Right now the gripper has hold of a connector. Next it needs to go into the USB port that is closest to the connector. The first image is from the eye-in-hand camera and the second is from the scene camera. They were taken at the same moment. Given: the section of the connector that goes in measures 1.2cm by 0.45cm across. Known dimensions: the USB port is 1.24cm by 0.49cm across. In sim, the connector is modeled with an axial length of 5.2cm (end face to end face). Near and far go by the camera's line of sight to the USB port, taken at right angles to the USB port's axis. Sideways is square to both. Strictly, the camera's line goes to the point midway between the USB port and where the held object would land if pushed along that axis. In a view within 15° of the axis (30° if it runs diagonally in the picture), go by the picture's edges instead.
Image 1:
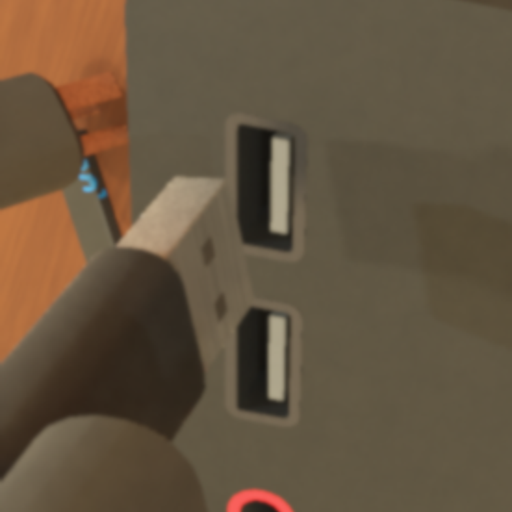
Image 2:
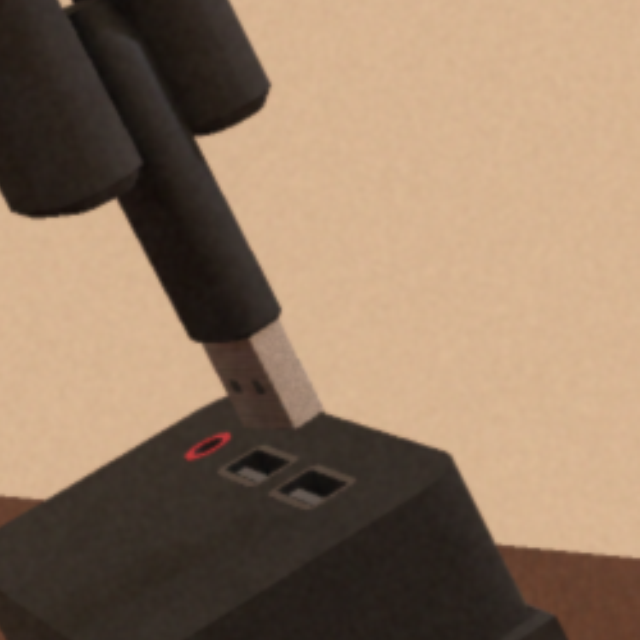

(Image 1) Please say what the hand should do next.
Roll the connector 10.6° clockwise, as seen from its tail end. Shift the connector 0.8 mm to the right. Then push it straight in.
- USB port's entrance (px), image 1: [265, 189]
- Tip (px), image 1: [215, 239]
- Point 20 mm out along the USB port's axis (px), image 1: [164, 325]
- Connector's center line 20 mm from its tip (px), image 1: [101, 390]
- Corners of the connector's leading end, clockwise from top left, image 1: [173, 175], [229, 177], [256, 301], [202, 298]
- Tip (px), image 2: [284, 420]
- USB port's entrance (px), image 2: [311, 487]
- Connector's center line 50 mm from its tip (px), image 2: [79, 21]
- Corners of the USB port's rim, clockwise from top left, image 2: [275, 491], [310, 469], [349, 483], [312, 506]
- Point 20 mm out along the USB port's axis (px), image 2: [232, 334]
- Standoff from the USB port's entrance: 8.4 mm
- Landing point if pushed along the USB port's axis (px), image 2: [317, 483]
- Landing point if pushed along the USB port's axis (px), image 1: [256, 186]
